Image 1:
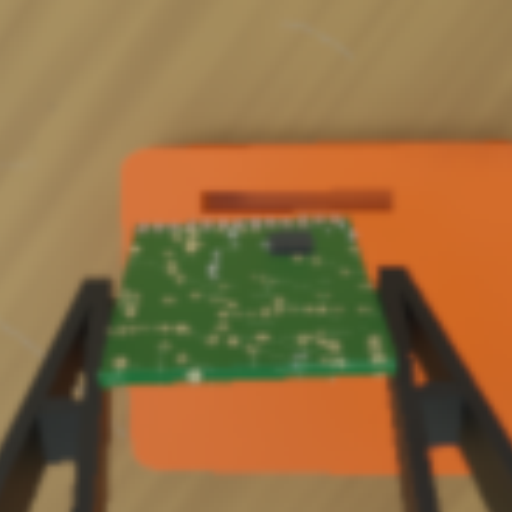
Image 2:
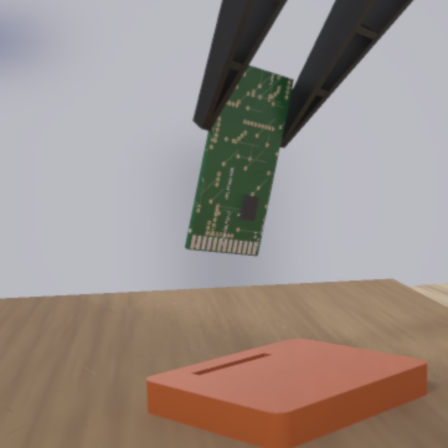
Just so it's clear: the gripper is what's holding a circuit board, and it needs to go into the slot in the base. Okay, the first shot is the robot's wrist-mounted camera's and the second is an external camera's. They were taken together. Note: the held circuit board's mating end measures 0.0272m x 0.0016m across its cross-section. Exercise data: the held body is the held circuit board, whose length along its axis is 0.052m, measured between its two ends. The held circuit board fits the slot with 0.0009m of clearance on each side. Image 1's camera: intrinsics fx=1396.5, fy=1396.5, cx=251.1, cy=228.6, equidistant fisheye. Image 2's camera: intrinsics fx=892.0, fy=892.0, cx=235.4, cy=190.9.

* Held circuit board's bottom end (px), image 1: [242, 225]
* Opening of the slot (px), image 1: [295, 201]
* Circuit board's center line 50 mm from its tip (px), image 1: [248, 368]
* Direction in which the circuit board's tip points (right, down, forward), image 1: [-0.02, -0.27, 0.96]
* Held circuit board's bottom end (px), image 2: [222, 252]
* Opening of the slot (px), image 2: [233, 363]
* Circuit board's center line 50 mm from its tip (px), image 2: [258, 74]
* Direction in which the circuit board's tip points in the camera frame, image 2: [-0.20, 0.98, 0.03]
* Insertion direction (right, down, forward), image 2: [0.03, 1.00, 0.05]
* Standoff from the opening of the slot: 31.5 mm
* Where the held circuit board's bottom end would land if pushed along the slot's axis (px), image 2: [226, 365]
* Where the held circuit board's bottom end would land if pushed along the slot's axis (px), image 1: [279, 200]

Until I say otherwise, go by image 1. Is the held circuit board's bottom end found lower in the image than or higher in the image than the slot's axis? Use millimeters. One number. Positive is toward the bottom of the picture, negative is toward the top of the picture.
-0.2

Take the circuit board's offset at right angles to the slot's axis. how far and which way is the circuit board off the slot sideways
2.4 mm left

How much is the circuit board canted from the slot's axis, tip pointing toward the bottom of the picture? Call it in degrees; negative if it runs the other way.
-8

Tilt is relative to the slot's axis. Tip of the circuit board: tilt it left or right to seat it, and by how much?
Right by 10°

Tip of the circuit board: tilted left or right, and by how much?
Left by 10°

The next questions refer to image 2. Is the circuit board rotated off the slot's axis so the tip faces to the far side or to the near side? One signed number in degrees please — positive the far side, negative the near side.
-1

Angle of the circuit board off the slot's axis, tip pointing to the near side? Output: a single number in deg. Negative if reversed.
1
